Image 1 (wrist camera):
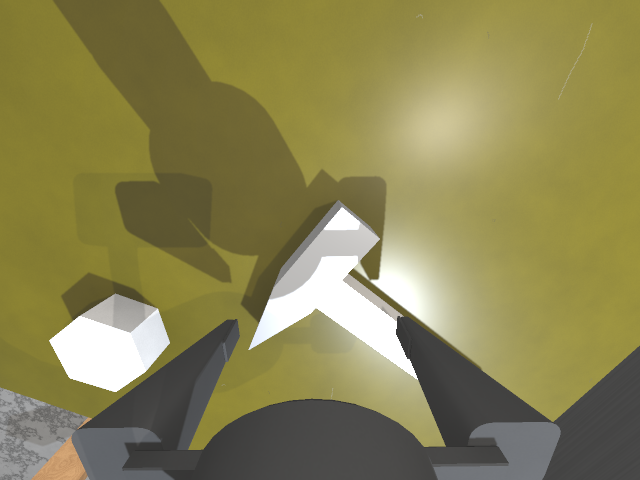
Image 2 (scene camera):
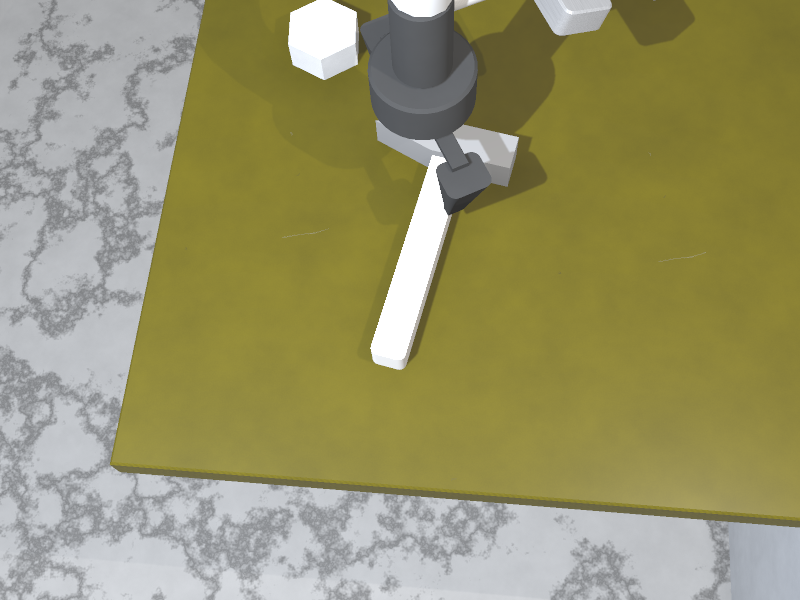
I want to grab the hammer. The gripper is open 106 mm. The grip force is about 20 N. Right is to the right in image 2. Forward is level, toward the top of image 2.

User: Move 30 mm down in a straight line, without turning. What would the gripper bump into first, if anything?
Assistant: The hammer
